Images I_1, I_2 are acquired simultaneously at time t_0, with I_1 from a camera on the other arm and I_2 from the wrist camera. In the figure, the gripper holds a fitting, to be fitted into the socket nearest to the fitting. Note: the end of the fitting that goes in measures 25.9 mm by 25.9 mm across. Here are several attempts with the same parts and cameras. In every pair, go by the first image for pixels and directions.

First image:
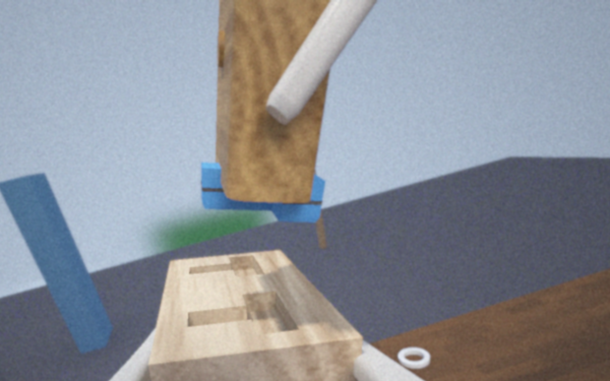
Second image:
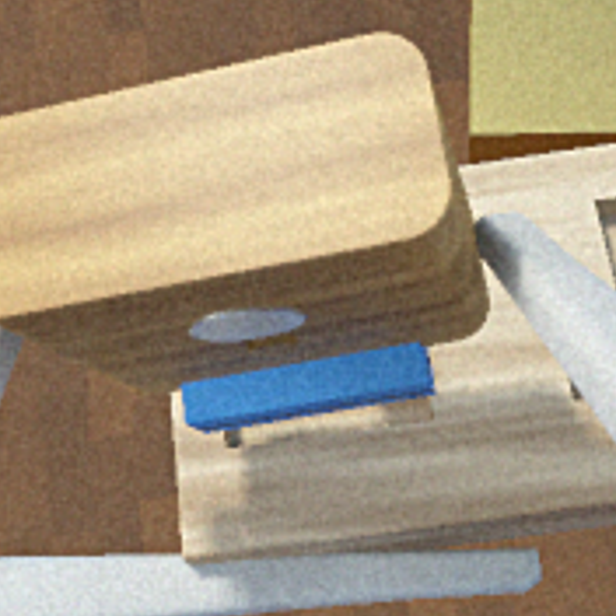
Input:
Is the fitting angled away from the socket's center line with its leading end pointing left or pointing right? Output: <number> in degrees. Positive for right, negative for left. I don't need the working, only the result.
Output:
-7.2

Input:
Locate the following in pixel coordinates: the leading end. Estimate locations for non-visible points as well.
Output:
(253, 206)

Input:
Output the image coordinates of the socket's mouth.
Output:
(237, 313)

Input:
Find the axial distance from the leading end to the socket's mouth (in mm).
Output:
28.8 mm

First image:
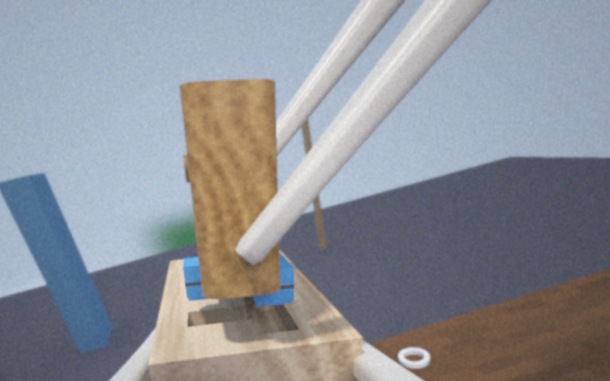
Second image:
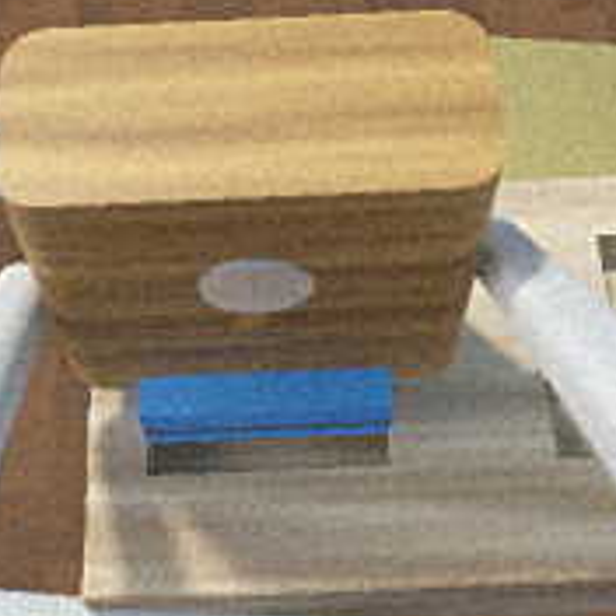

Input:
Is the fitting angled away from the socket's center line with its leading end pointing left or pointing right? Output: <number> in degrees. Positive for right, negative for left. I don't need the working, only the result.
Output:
-0.2

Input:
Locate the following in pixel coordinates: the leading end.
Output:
(235, 291)

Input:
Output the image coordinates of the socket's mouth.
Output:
(237, 313)

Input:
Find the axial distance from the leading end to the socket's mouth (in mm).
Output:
6.8 mm

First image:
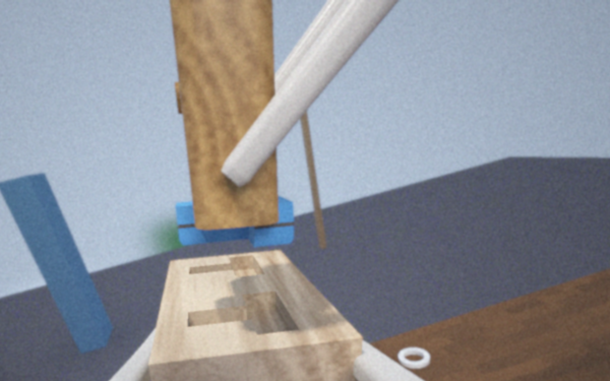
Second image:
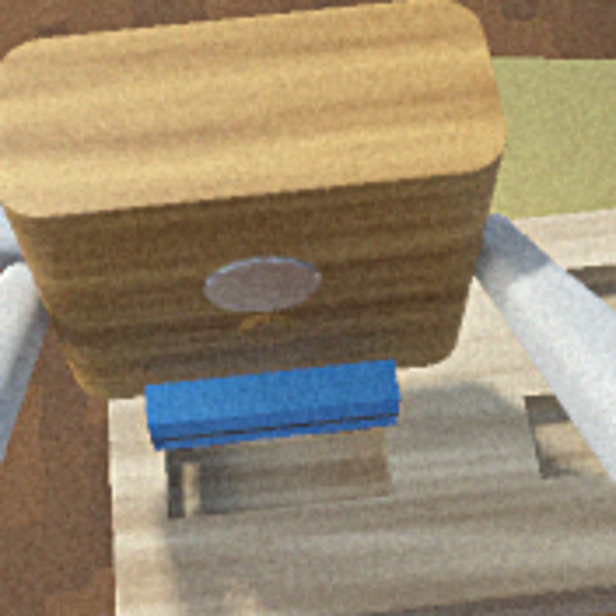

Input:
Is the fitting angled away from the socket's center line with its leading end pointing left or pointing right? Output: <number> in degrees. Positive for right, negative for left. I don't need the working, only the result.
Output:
0.0

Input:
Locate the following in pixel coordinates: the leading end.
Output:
(231, 237)

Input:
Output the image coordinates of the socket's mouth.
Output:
(237, 313)

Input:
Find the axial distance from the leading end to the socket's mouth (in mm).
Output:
21.5 mm

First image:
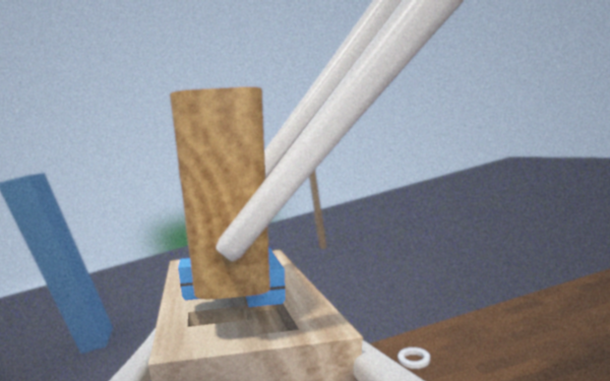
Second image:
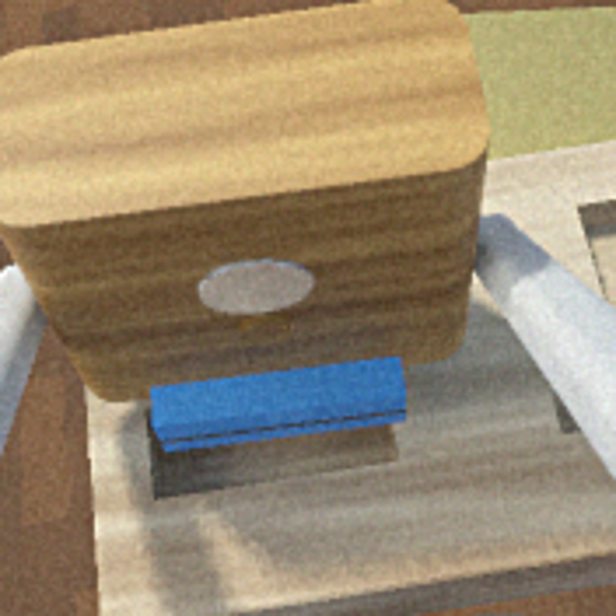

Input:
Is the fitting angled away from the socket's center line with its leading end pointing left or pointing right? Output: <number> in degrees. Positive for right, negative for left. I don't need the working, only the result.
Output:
0.0

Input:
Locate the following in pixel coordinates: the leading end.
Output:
(230, 291)

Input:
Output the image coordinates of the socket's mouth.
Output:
(237, 313)

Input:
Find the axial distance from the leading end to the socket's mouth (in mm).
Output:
6.0 mm

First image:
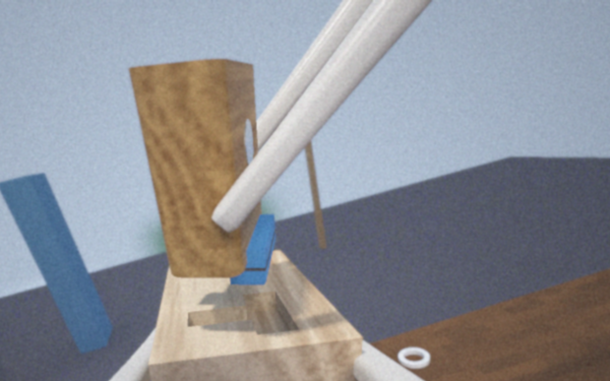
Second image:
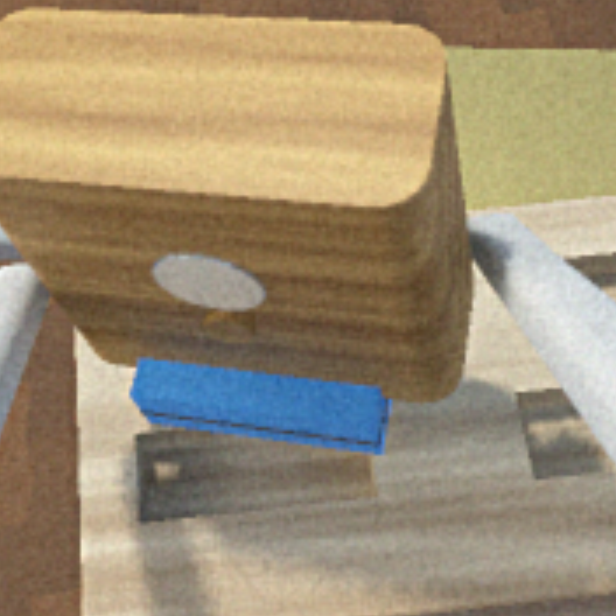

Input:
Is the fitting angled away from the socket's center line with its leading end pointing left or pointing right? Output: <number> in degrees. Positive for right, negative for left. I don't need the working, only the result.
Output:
1.5

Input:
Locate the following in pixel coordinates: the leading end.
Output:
(225, 262)

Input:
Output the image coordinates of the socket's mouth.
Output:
(237, 313)

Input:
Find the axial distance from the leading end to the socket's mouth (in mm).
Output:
13.4 mm

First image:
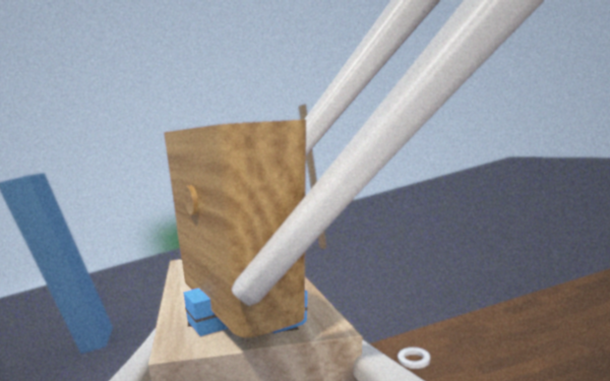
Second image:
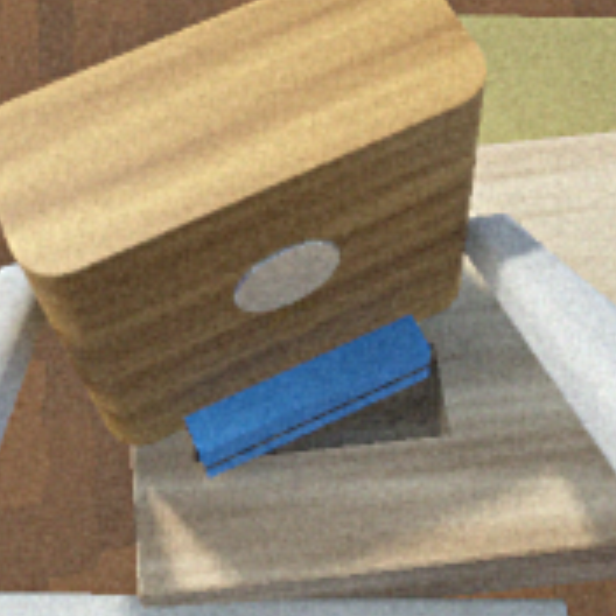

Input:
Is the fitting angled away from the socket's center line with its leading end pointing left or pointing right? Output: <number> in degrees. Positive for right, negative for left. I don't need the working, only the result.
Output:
0.0

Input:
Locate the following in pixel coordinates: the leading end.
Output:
(238, 317)

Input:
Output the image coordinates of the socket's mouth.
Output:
(237, 313)

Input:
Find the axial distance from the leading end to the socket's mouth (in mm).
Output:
0.6 mm
